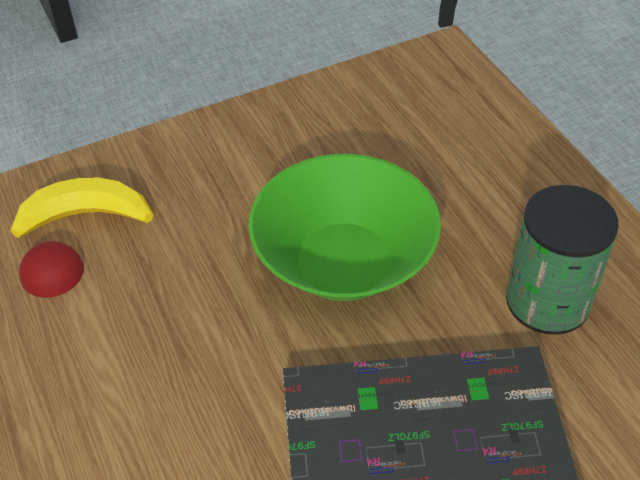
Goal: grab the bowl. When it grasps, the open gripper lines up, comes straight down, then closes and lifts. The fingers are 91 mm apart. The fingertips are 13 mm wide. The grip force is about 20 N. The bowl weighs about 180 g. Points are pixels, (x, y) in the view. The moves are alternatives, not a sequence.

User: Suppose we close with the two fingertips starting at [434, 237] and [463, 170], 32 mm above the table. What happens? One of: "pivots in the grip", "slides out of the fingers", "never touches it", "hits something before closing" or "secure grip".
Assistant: hits something before closing

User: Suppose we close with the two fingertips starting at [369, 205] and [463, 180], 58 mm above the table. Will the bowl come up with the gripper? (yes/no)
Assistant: no

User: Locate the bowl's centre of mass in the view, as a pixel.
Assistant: [344, 244]
